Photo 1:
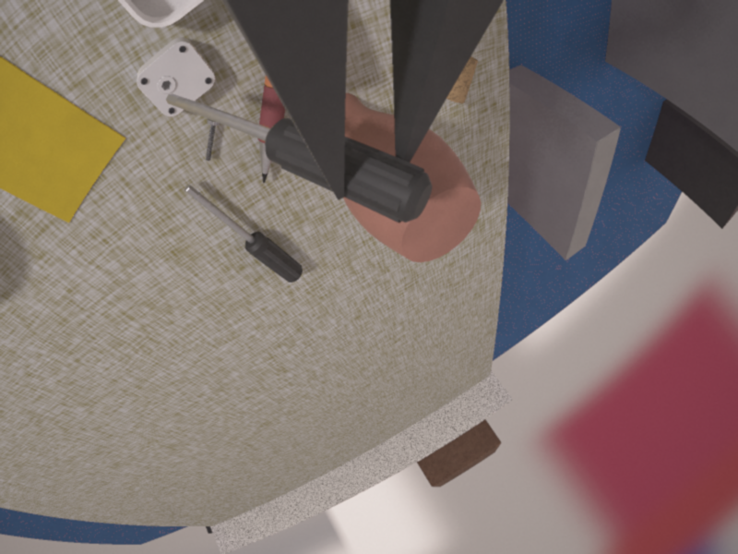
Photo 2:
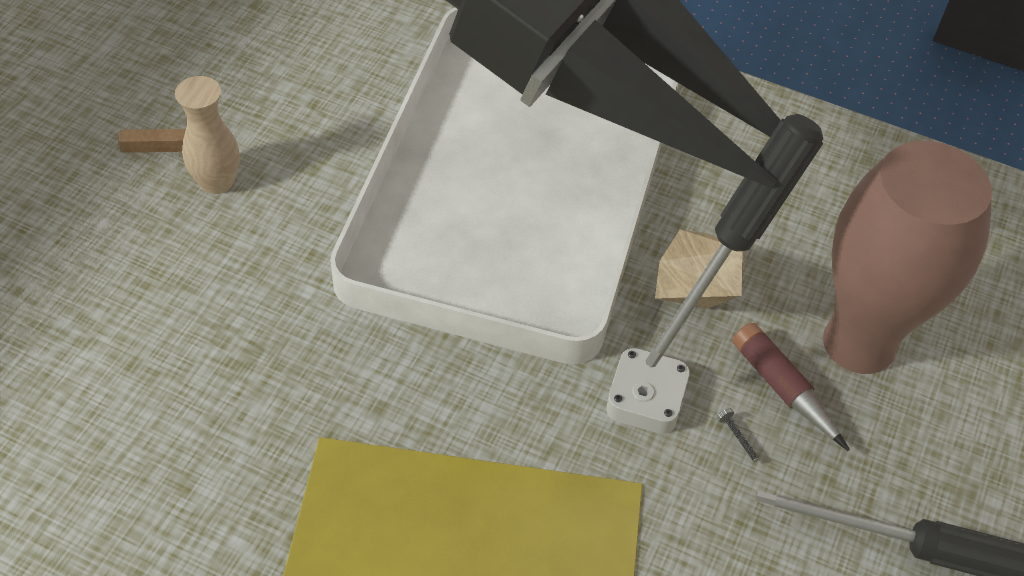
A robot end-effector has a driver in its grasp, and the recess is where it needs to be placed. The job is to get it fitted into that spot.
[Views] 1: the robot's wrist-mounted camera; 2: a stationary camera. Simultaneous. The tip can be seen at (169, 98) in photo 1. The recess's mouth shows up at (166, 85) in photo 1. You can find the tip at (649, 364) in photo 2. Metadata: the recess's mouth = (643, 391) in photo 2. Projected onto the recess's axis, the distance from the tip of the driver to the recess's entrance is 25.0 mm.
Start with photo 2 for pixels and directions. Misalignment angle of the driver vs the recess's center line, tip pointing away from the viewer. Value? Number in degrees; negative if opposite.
-27

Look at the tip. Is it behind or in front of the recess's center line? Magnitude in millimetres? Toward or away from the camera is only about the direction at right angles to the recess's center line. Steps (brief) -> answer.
Photo 2: tip at (649, 364), recess at (643, 391)
Photo 1: tip at (169, 98), recess at (166, 85)
Let g be the gap along the axis, d the offset away from photo 2's camera, and s the offset to the right in photo 2
s ≈ -0.1 mm
In photo 2 it looks 14.2 mm out along the axis: 0.54 g + 0.84 d = 14.2
In photo 1 it looks 7.7 mm out along the axis: 0.33 g - 0.52 d + 0.79 s = 7.7
Solving: g = 24.9 mm, d = 0.9 mm
So: Behind, 0.9 mm

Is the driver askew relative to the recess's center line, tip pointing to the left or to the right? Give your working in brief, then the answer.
Tip at (649, 364)
50 mm back along its center line: (698, 290)
If it were straight, that would be at (663, 308)
The difference has a component of 30.1 px to the right
At about 2.04 px/mm, that's 30.1 / 2.04 = 14.8 mm
Its tail end leans asin(14.8 / 50) = 17° that way, so its tip points to the left
So: Left
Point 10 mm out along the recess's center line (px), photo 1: (167, 90)
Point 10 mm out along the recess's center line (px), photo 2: (646, 381)
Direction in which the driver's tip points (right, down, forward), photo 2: [-0.43, 0.76, 0.48]
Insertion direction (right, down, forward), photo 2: [-0.04, 0.59, 0.81]
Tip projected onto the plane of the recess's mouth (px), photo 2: (643, 389)
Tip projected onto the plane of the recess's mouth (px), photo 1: (167, 84)
